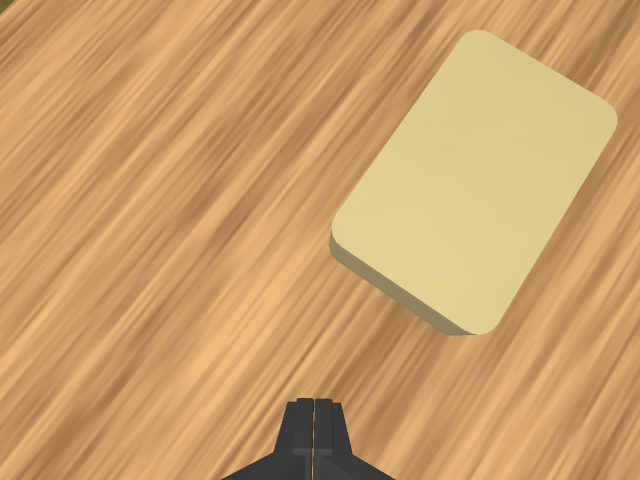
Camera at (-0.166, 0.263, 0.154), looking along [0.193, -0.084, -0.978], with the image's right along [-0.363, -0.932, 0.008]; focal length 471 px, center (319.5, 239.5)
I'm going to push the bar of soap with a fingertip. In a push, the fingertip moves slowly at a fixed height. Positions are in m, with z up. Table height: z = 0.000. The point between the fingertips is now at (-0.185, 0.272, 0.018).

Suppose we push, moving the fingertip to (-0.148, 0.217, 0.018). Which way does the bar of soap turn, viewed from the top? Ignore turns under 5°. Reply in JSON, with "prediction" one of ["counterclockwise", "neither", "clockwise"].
{"prediction": "neither"}
